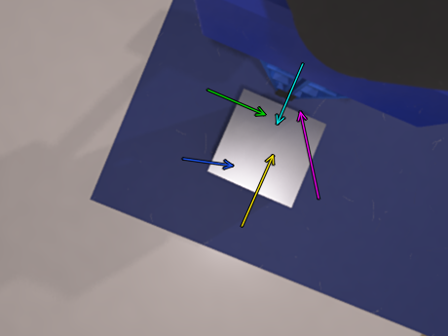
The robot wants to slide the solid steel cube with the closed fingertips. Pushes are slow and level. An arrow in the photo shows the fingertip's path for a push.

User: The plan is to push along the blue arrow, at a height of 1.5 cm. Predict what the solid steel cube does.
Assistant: It slides, and turns counterclockwise by about 25° (seen from above).
